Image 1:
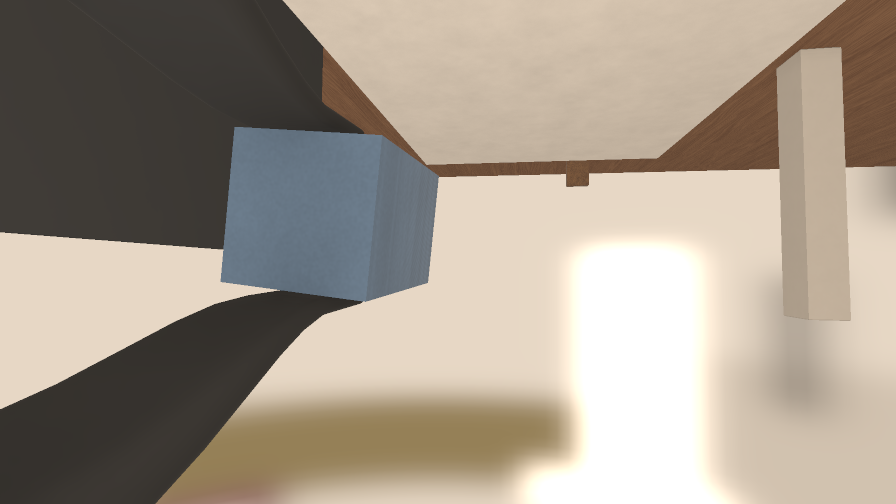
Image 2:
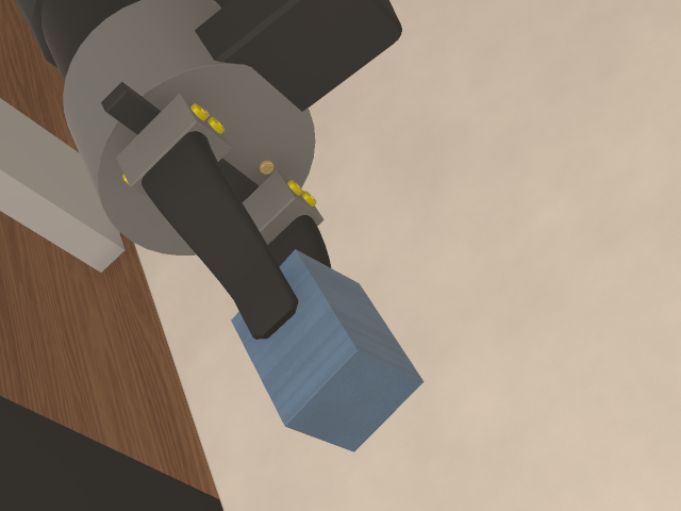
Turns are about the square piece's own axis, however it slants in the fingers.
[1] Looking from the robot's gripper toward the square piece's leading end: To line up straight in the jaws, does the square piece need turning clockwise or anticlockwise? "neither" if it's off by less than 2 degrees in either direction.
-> Anticlockwise
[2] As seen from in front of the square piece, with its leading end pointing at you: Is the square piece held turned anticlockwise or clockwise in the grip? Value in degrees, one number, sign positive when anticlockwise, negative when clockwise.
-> 6.0
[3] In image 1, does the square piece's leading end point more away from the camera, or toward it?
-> Away
